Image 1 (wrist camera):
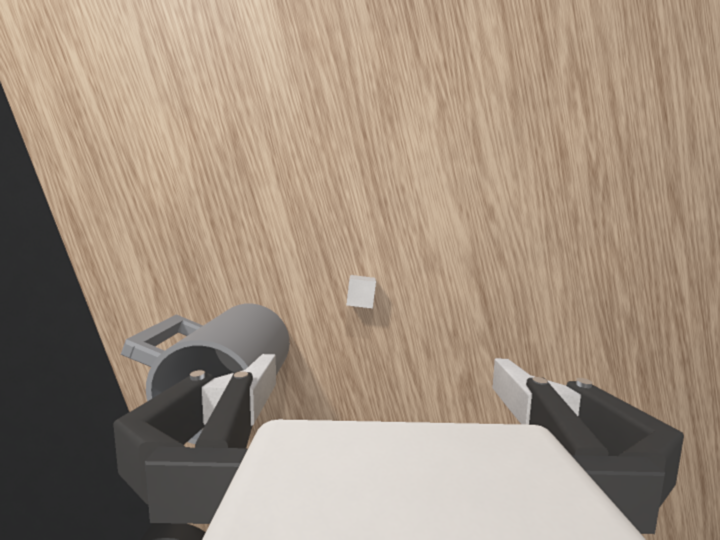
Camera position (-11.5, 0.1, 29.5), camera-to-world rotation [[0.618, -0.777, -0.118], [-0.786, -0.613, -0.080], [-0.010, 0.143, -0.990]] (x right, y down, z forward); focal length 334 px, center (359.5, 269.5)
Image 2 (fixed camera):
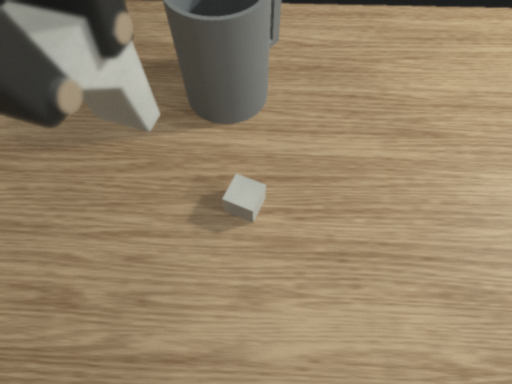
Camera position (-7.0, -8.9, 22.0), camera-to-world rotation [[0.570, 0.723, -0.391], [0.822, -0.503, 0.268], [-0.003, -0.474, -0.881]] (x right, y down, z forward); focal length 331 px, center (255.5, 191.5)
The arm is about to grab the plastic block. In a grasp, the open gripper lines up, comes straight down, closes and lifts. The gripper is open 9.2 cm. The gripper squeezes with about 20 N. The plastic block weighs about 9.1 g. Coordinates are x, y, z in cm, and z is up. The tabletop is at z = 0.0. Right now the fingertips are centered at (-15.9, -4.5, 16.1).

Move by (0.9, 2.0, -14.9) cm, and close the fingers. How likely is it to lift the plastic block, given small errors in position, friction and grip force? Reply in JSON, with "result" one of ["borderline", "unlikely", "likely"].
{"result": "borderline"}

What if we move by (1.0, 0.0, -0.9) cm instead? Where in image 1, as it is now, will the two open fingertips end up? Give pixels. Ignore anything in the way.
(294, 343) and (501, 347)

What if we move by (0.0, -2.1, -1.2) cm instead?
(318, 384) and (517, 388)
